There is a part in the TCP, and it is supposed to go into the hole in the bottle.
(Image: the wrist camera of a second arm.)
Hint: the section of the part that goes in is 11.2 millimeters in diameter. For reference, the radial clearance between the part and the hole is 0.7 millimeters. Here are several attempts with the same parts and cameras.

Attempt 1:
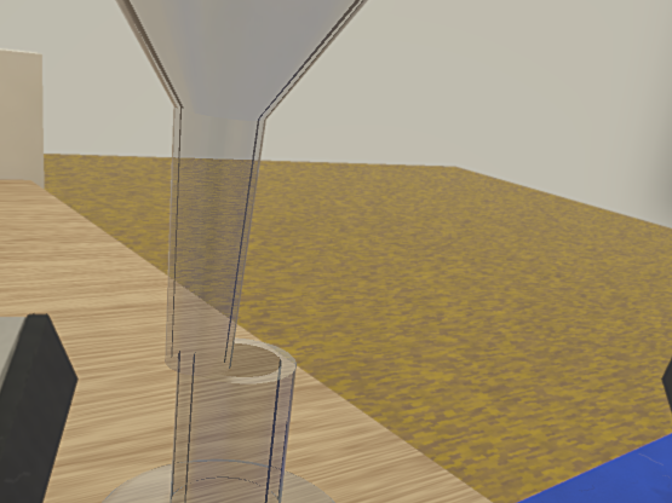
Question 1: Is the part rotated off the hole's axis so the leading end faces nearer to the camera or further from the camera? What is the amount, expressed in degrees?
1° further

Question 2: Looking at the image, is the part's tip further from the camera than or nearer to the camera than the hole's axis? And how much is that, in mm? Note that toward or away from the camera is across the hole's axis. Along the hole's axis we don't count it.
3 mm nearer

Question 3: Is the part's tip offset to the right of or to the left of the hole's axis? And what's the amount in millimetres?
5 mm left

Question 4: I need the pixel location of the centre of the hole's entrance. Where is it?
(237, 359)

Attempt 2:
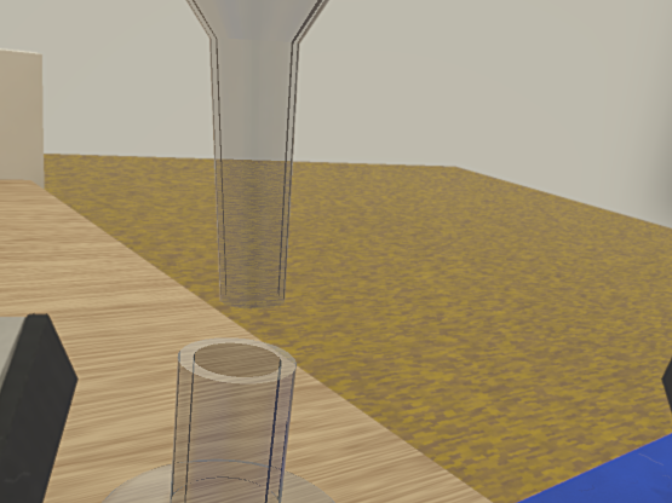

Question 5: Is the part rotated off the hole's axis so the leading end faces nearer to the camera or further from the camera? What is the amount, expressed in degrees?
2° nearer

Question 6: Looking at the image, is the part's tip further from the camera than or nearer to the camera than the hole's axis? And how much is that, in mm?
1 mm further

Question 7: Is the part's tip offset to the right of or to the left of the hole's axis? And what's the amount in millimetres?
1 mm right

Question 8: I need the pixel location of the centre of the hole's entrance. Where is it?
(237, 359)

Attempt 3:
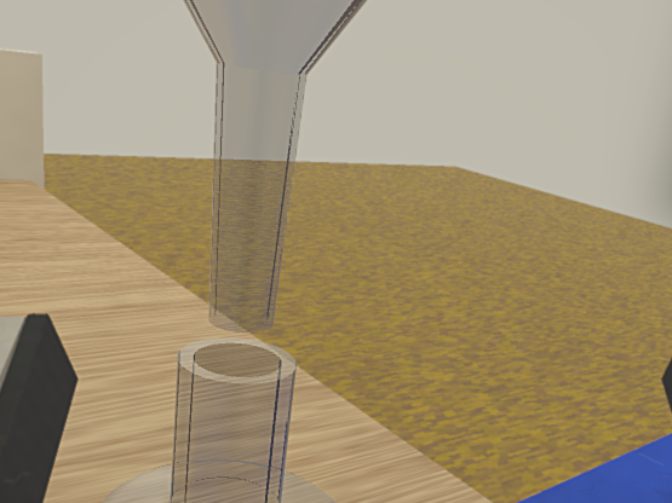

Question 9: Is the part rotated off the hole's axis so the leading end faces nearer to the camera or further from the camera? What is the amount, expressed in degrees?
0°

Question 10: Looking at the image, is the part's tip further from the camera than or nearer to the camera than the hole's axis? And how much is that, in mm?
0 mm

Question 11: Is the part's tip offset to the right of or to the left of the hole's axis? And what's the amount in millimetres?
0 mm

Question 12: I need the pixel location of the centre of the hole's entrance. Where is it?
(237, 359)

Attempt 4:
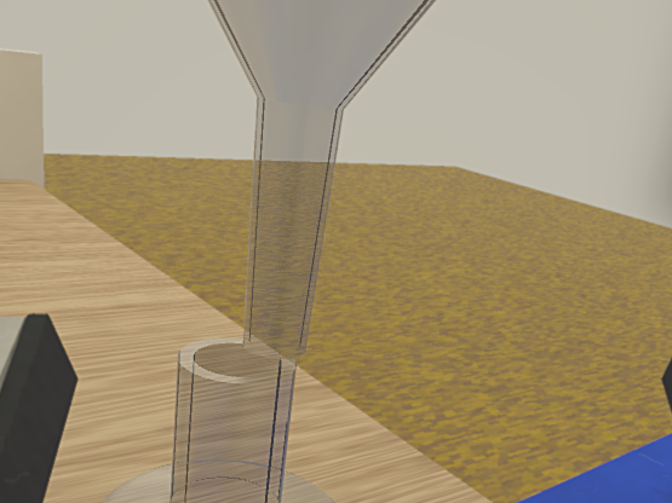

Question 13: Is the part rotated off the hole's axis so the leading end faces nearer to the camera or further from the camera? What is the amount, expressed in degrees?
2° nearer

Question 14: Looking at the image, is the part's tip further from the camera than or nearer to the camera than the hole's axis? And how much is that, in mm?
0 mm

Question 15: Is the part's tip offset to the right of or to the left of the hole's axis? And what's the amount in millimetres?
5 mm right

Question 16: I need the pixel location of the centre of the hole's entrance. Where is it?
(237, 359)

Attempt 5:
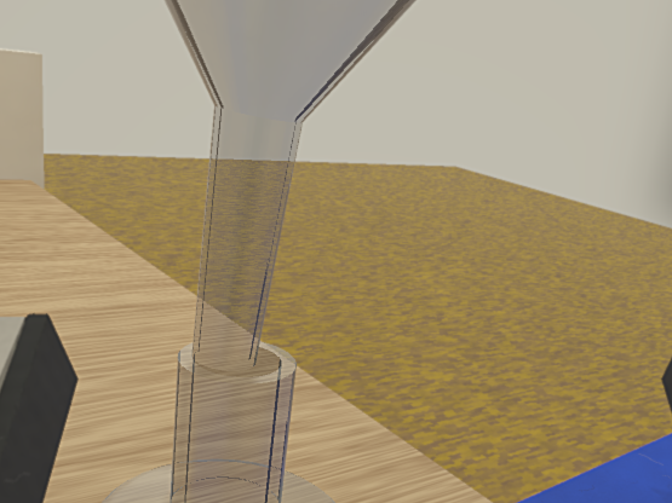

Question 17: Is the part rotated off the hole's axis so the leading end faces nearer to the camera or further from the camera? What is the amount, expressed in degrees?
1° nearer

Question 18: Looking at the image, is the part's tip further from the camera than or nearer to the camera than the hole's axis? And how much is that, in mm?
1 mm nearer

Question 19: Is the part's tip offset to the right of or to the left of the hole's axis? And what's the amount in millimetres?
2 mm left

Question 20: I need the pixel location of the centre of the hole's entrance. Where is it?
(237, 359)

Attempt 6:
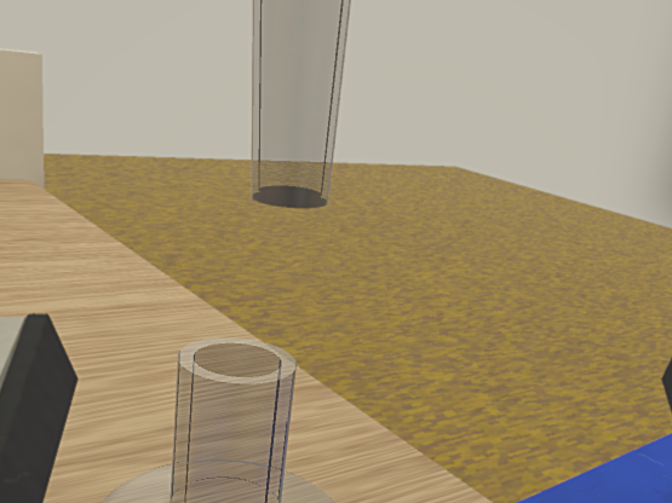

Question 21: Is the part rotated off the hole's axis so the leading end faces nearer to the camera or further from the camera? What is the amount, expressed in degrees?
1° further

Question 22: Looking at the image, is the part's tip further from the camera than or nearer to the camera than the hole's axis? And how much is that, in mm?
13 mm nearer

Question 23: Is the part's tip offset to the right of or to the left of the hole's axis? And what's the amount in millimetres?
5 mm right

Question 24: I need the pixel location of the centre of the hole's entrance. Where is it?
(237, 359)

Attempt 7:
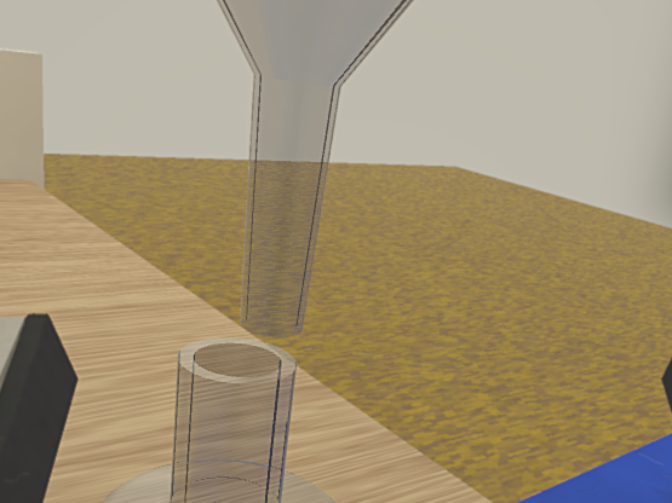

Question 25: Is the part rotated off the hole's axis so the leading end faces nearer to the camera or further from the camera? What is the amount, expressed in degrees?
0°

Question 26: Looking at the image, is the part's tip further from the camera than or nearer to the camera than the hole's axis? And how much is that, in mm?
2 mm further

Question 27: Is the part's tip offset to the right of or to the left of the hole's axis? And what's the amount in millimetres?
4 mm right

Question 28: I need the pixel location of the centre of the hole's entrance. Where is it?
(237, 359)
